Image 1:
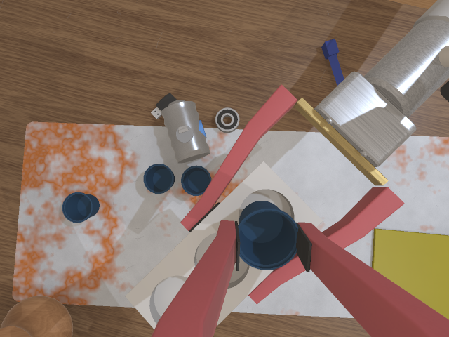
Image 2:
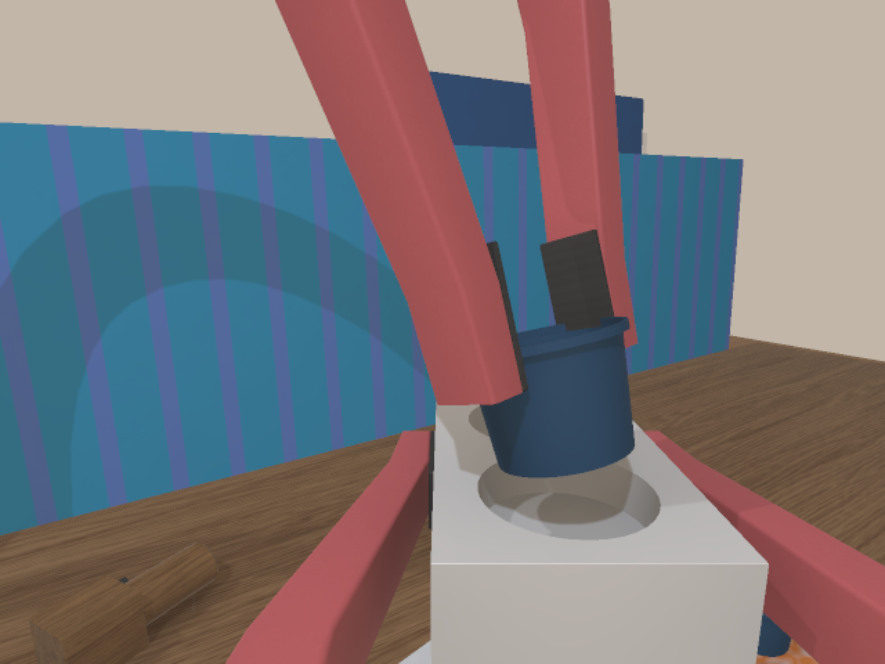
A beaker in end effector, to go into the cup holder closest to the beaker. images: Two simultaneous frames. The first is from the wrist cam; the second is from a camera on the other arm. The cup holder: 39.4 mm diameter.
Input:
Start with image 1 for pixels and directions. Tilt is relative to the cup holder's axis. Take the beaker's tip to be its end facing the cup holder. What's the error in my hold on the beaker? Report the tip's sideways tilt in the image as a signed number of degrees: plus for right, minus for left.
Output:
-2°
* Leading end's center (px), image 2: [564, 452]
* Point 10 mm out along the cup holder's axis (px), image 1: [267, 218]
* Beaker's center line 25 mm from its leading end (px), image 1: [266, 238]
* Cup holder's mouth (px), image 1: [266, 216]
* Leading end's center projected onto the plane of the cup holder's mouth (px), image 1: [260, 221]

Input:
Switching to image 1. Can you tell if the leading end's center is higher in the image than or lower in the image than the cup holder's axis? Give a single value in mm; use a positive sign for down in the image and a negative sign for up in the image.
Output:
3

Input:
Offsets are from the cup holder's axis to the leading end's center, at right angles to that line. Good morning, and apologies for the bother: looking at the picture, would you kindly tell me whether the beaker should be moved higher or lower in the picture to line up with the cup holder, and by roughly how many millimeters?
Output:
Higher, by 3 mm
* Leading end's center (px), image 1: [261, 222]
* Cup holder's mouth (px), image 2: [565, 489]
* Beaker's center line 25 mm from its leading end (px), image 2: [542, 346]
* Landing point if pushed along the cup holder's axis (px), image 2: [563, 478]

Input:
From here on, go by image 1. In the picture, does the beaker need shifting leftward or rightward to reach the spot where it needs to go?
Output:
It needs shifting rightward.
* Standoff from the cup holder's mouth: 7 mm
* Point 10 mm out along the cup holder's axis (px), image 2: [567, 447]

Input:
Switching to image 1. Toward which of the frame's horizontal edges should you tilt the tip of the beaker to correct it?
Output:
Toward the bottom edge

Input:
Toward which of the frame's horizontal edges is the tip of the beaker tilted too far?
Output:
Toward the top edge
